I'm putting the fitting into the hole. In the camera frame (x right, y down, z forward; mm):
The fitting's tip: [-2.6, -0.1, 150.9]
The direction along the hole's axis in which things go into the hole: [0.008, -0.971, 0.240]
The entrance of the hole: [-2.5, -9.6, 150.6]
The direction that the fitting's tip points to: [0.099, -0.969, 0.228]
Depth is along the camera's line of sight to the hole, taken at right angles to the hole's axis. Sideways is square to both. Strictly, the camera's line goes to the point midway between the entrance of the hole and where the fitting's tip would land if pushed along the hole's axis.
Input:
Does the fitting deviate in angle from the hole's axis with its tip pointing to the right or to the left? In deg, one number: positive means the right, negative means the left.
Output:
5
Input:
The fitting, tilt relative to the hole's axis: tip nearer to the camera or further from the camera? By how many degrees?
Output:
Nearer, 1 deg
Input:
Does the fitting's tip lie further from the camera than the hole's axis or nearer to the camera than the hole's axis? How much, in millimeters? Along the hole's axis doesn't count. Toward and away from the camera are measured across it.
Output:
Further, 2.6 mm
